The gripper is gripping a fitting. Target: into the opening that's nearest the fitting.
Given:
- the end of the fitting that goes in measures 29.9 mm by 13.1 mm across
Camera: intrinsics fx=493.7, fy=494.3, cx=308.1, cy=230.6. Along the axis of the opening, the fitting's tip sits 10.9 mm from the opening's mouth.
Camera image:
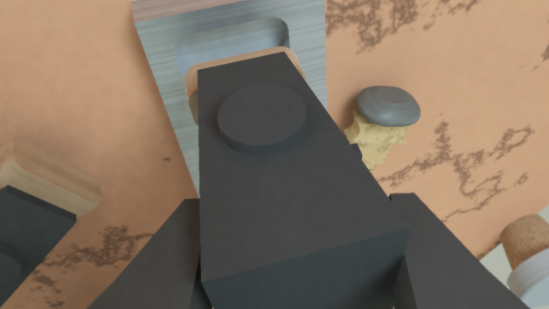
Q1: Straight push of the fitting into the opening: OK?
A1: Yes. It's lined up and straight, so slide it straight in.

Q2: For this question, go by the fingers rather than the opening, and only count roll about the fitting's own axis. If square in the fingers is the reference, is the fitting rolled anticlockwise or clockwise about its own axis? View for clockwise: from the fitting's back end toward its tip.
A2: Anticlockwise

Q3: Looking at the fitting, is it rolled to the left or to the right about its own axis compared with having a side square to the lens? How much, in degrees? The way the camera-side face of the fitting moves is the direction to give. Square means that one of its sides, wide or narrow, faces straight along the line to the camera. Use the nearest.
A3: 5.6° right

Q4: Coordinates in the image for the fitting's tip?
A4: x=241, y=74

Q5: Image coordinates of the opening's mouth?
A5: x=234, y=50

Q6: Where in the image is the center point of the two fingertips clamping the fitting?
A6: x=300, y=217

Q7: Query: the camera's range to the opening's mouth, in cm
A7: 14.7 cm

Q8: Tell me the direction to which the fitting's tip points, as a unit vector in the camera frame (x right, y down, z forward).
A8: [-0.27, -0.78, 0.56]

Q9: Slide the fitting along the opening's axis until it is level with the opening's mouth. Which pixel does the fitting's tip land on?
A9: x=234, y=51
